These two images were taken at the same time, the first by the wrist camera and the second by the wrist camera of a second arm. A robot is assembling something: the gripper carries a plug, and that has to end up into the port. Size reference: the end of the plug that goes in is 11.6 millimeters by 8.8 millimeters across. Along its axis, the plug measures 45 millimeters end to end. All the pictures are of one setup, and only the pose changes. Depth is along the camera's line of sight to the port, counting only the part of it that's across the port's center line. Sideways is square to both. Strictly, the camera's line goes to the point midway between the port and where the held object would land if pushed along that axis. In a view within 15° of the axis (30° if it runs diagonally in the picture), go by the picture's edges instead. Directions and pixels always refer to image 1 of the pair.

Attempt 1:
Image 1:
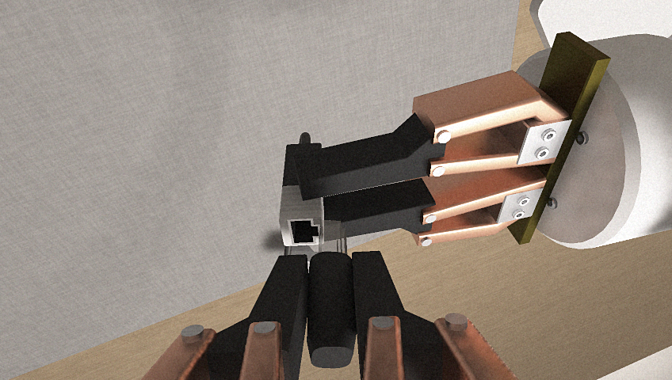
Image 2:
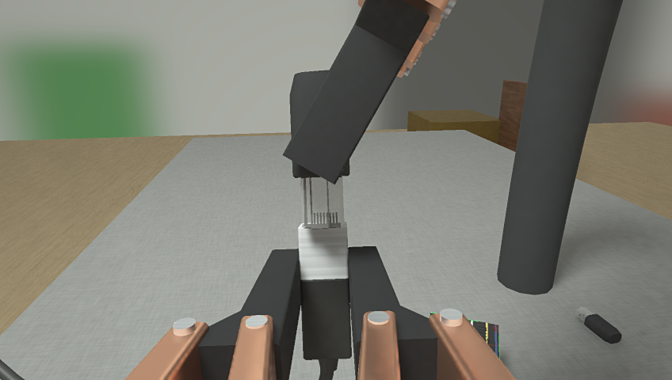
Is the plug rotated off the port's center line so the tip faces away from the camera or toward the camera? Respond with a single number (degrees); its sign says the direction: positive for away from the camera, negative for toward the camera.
0
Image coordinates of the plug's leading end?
(329, 230)
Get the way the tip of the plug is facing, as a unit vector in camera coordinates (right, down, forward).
[-0.03, -0.70, 0.72]
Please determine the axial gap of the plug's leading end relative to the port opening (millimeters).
0.5

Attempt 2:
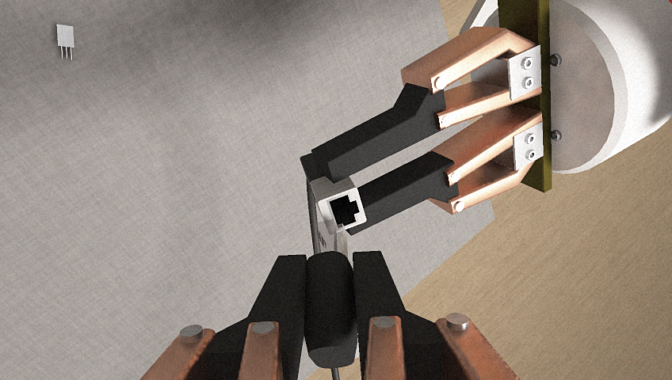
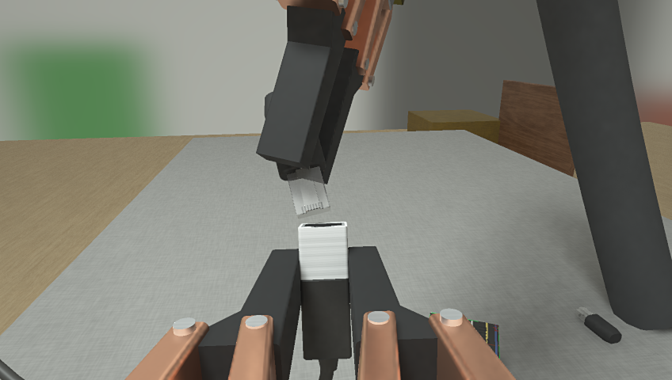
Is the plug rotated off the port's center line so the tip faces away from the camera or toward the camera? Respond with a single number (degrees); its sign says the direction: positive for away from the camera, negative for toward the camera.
-12
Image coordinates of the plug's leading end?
(329, 230)
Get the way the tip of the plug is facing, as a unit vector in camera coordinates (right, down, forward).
[-0.02, -0.70, 0.72]
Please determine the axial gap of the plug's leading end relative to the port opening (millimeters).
3.3
